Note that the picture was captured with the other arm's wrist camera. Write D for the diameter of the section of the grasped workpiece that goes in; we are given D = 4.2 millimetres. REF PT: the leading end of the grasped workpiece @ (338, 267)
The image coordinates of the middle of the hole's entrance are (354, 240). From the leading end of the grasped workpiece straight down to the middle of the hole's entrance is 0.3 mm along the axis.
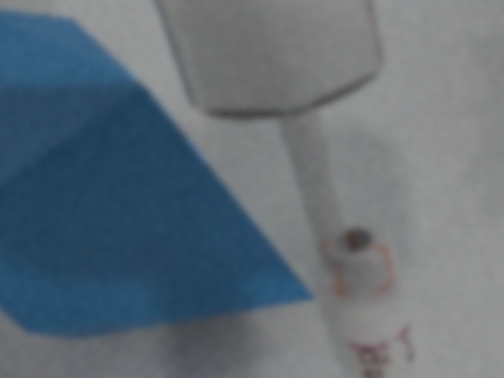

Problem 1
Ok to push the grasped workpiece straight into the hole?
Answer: No. Tilt the grasped workpiece's rear end 7° towards the camera, pivoting on its lower end. Move the grasped workpiece 3 mm right and 5 mm away from the camera. Then slide it straight in.
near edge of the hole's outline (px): (357, 252)
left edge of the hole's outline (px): (335, 244)
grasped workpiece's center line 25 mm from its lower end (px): (283, 62)
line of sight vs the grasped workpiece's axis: 58°
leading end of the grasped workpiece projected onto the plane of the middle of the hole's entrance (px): (338, 269)
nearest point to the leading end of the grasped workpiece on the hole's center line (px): (353, 238)
